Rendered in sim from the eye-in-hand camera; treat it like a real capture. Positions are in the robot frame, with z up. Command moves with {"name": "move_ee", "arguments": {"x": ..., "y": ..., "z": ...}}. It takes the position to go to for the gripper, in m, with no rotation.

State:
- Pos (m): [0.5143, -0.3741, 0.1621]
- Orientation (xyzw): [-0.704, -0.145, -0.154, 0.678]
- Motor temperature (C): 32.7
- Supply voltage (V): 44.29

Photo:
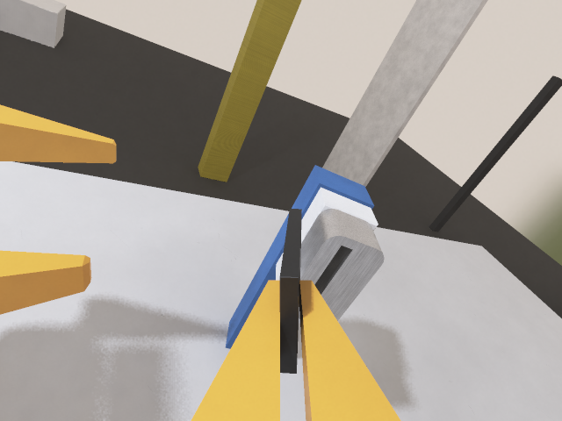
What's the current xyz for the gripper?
[0.5143, -0.3741, 0.1621]

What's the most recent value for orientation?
[-0.704, -0.145, -0.154, 0.678]
